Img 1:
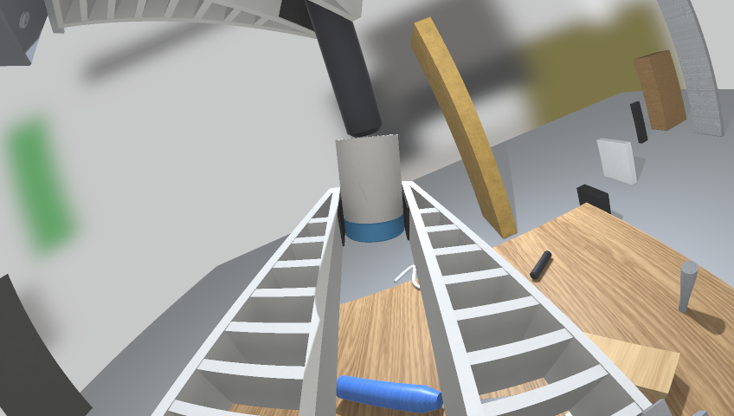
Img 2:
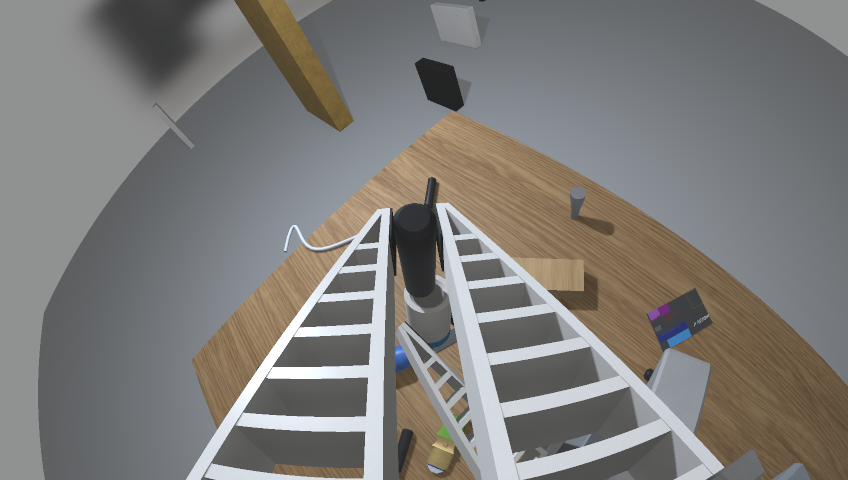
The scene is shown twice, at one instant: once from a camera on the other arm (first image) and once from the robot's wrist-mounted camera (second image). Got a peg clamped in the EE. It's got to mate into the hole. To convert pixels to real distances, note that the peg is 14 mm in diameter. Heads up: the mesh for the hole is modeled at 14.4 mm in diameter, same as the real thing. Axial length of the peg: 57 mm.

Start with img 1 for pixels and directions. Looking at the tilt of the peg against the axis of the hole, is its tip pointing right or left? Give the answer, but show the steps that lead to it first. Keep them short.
Tip at (366,133)
30 mm back along its center line: (343,56)
If it were straight, that would be at (359,56)
The difference has a component of 15.6 px left
At about 2.72 px/mm, that's 15.6 / 2.72 = 5.7 mm
Its tail end leans asin(5.7 / 30) = 11° that way, so its tip points right
Answer: Right
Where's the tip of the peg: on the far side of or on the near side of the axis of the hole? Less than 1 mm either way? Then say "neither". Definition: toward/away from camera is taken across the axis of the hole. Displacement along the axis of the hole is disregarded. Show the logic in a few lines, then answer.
Img 1: tip at (366,133), hole at (366,137)
Img 2: tip at (420,284), hole at (428,292)
Let g be the gap along the axis, d the offset away from img 1's camera, and s the offset to the right in img 1
s ≈ 0.1 mm
In img 1 it looks 1.5 mm out along the axis: 1.0 g + 0.01 d = 1.5
In img 2 it looks -3.5 mm across the axis (right is positive): -0.71 d + 0.71 s = -3.5
Solving: g = 1.4 mm, d = 5.0 mm
Answer: Far side
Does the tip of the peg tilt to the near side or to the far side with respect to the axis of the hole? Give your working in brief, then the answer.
If it were straight, the peg would be seen about 90° from end-on
It's seen about 79° from end-on
Its tail end leans 90 - 79 = 11° to the near side, so its tip points to the far side
Answer: Far side
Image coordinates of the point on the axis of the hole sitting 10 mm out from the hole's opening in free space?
(364,109)
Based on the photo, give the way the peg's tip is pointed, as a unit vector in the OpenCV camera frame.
[0.28, 0.86, 0.42]
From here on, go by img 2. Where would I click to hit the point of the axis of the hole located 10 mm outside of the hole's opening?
(427,279)
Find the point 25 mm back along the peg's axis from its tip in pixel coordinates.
(418,262)
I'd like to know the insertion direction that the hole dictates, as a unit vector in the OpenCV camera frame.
[0.03, 0.70, 0.71]
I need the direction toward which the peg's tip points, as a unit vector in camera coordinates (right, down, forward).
[0.02, 0.48, 0.87]
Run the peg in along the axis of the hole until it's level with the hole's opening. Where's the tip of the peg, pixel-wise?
(420,286)
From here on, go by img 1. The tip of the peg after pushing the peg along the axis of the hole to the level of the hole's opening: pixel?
(366,136)
